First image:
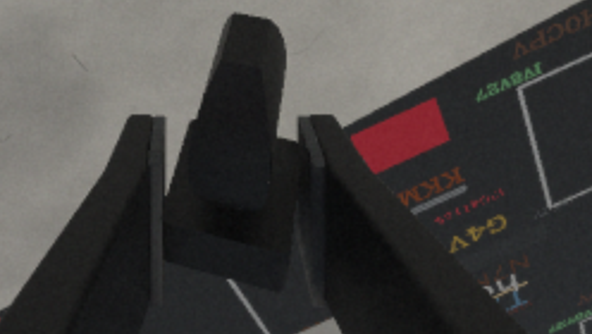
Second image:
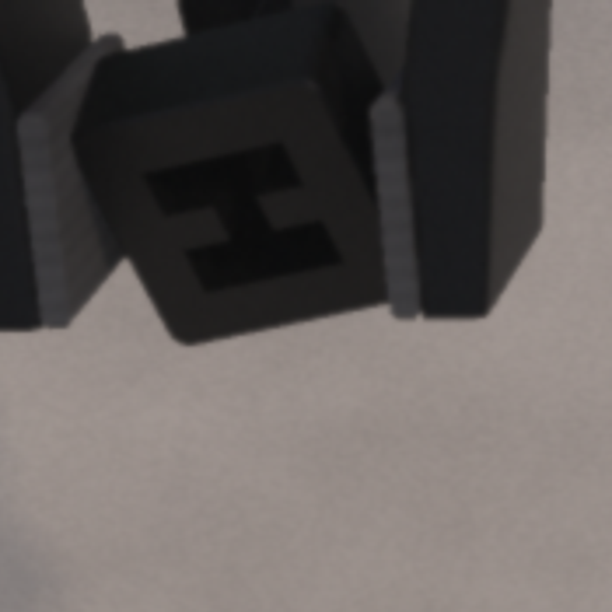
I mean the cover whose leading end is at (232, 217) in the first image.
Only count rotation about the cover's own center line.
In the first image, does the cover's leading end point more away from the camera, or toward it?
away

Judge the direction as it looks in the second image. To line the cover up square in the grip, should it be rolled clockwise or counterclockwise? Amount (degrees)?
13.9° clockwise
